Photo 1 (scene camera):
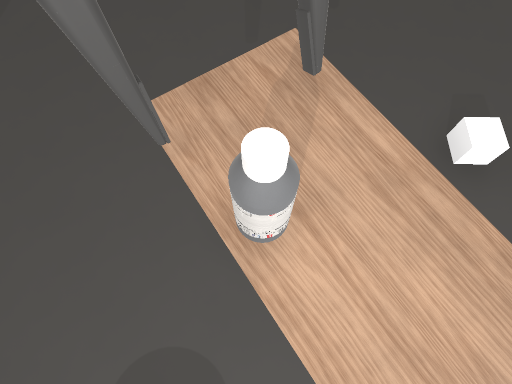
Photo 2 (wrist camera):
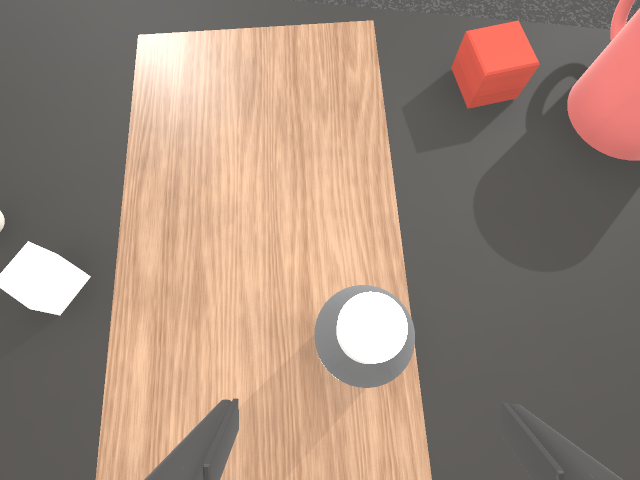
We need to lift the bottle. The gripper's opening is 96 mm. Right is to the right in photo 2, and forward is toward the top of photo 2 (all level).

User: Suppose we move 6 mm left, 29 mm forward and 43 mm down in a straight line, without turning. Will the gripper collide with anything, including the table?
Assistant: No.
